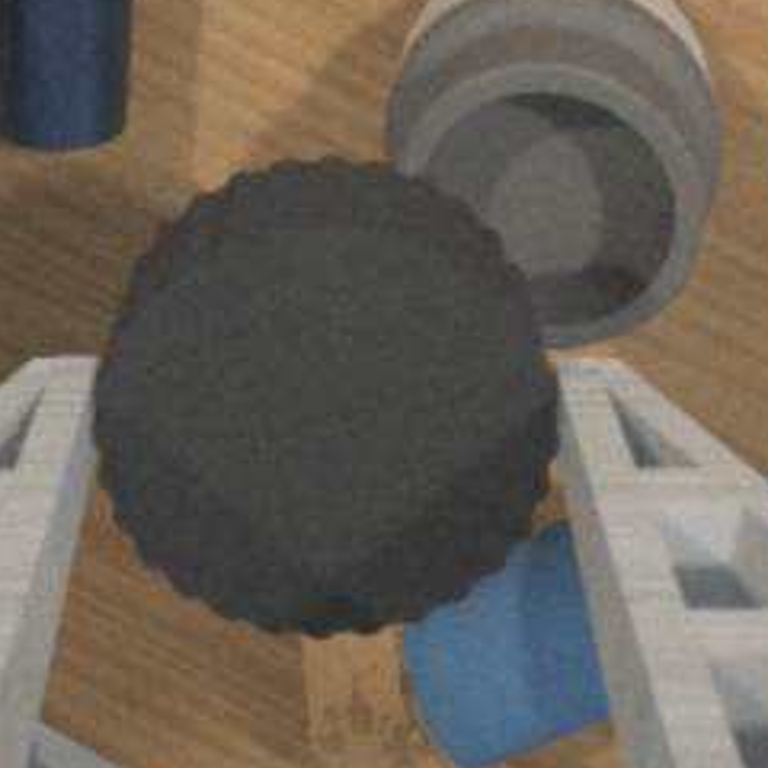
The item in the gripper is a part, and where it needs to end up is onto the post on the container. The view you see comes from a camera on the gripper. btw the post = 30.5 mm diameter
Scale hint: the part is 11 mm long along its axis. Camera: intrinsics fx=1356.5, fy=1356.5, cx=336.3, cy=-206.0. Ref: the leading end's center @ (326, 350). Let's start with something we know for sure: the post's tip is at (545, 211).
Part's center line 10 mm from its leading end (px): (325, 429)
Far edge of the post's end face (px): (519, 341)
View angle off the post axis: 28°
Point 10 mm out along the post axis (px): (542, 264)
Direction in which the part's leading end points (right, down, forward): [-0.01, -0.20, 0.98]
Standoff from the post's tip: 24.3 mm
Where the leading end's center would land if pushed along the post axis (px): (370, 209)

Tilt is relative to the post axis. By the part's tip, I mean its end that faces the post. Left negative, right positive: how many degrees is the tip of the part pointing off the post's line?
-10°

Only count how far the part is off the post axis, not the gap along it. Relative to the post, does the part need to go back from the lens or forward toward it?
Forward toward the lens, 4.1 mm.

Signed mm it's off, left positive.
17.0 mm
